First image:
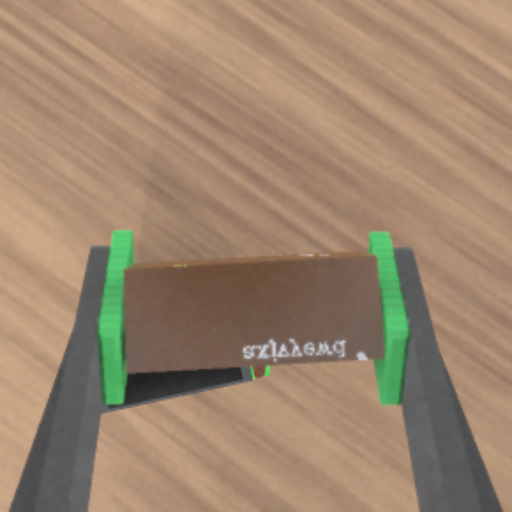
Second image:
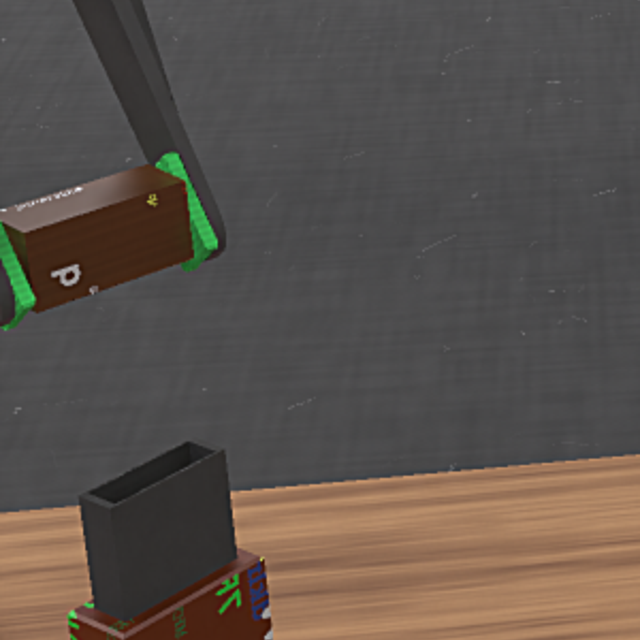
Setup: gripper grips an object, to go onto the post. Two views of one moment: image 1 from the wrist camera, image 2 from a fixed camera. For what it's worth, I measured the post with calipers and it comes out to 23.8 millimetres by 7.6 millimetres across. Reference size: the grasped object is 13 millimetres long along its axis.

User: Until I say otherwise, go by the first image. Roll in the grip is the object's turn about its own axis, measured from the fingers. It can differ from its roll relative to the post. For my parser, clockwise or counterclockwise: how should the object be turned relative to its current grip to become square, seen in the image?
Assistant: clockwise
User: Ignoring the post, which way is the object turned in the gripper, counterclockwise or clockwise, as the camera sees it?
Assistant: It's turned counterclockwise in the gripper.
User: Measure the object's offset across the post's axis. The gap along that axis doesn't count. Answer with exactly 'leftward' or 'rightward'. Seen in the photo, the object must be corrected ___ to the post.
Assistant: leftward
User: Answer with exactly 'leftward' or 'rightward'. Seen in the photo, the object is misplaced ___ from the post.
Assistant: rightward
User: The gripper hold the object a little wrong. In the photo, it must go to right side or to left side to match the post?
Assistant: Left side
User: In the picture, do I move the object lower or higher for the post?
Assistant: Move it lower in the picture.
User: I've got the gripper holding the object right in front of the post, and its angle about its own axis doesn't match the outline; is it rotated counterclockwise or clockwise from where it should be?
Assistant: It's rotated 9° clockwise from where it should be.
